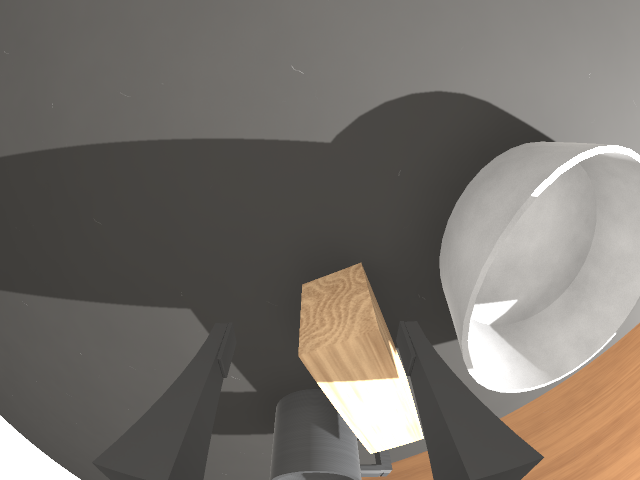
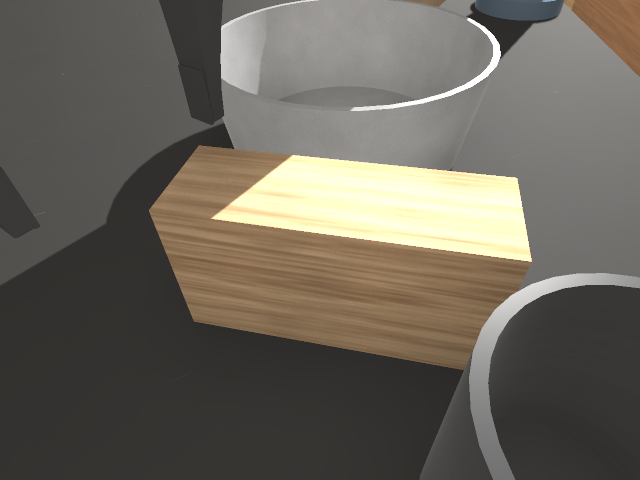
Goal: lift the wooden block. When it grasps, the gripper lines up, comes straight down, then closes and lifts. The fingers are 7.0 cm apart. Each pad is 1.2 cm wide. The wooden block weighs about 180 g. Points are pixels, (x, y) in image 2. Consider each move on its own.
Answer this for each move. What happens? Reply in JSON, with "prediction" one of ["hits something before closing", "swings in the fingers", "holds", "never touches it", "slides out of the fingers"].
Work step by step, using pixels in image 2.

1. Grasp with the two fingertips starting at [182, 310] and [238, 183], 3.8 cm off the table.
Way in: clear.
The fingers overlap it by 2.6 cm from their tips.
Width at the pads: 4.0 cm
Once gripped, the pads press on it head-on.
Weight: about 180 g
Center of mass: [337, 257], 4.9 cm horizontally from the middle of where it's gripped
The pads can hold that.
Answer: {"prediction": "holds"}

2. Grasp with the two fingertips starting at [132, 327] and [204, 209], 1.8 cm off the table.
Way in: clear.
Between the pads: nothing. They close 0.7 cm to the side of it.
Answer: {"prediction": "never touches it"}
